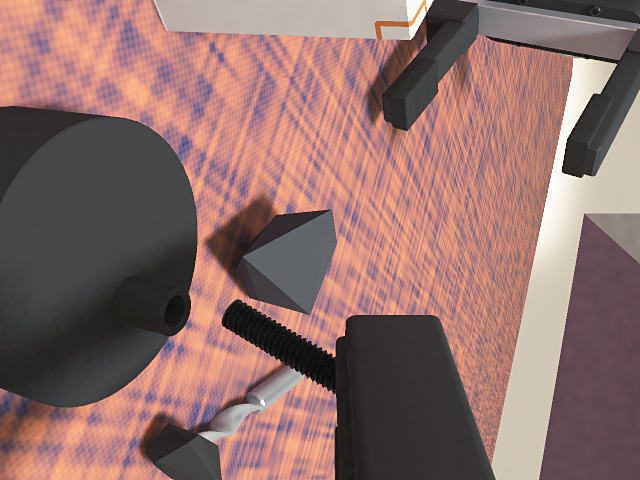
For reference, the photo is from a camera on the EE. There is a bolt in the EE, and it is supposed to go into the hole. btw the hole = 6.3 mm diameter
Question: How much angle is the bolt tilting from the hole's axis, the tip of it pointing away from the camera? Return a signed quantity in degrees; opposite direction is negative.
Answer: -9
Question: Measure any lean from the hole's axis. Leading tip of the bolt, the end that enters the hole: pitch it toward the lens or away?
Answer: Away
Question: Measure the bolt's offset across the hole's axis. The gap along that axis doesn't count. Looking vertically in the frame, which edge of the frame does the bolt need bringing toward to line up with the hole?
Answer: The bottom edge
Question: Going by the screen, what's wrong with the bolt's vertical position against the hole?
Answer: It's high
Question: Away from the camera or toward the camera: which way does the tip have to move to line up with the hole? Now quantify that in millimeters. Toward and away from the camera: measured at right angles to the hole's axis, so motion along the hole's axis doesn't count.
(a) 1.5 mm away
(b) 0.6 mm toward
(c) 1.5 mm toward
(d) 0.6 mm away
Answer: a
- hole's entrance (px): (176, 311)
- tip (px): (230, 312)
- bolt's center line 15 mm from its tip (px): (299, 353)
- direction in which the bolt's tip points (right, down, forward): [-0.84, -0.45, 0.29]
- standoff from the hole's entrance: 12.4 mm
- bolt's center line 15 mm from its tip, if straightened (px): (303, 330)
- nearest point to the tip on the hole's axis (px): (231, 325)
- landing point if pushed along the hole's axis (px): (175, 299)
